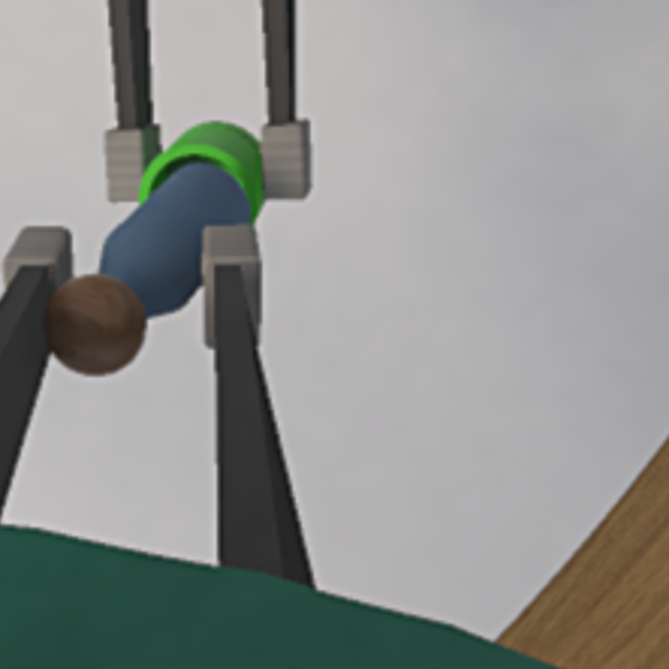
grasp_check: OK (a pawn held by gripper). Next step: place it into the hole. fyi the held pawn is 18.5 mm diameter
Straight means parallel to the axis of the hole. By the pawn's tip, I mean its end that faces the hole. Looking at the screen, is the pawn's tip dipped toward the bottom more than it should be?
No

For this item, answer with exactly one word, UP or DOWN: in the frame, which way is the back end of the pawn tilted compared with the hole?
DOWN

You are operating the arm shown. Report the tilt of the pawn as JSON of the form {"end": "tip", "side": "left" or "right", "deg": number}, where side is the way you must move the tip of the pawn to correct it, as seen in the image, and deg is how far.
{"end": "tip", "side": "left", "deg": 11}

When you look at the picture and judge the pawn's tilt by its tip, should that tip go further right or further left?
The tip should go further left.

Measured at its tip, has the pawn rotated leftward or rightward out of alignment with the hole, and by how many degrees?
Rightward, 11°

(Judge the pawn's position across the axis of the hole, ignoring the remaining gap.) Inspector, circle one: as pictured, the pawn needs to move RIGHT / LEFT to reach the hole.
Left

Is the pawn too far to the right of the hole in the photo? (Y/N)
Y

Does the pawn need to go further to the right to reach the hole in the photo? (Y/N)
N

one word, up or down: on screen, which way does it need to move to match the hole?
down

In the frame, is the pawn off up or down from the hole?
up
